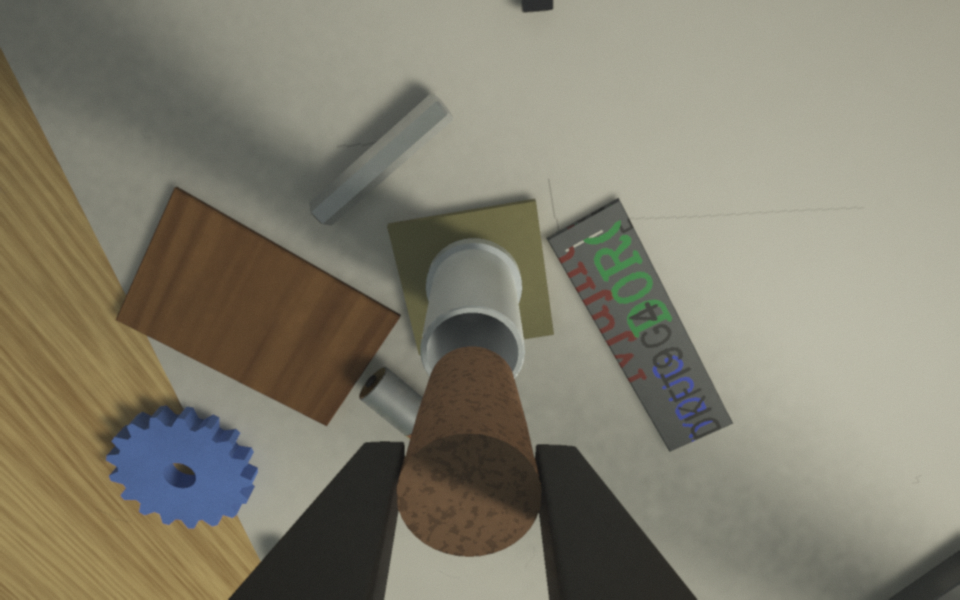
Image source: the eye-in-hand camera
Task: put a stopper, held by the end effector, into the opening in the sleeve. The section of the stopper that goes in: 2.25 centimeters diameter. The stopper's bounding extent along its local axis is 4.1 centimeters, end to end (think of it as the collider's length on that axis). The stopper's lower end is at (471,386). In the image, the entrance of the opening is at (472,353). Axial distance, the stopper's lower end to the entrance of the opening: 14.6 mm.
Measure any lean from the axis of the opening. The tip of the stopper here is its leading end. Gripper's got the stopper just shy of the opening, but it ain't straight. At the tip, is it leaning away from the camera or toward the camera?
Away

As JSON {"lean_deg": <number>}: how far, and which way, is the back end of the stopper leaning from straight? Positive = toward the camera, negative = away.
{"lean_deg": 7}
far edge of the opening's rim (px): (471,392)
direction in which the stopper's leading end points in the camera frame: [0.00, -0.30, 0.95]
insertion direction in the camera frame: [0.00, -0.41, 0.91]
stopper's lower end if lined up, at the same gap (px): (471,385)
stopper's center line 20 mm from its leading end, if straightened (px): (470,442)
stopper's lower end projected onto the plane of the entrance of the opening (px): (472,354)
